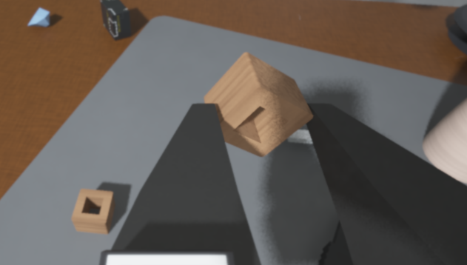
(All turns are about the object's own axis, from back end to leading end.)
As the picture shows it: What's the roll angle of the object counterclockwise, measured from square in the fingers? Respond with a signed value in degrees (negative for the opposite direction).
-32
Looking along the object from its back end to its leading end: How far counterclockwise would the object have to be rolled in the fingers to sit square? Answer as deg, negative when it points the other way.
32
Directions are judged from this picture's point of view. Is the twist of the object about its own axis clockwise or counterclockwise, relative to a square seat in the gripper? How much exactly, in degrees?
clockwise, 32 degrees
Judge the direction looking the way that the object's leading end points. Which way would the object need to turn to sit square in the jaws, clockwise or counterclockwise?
counterclockwise
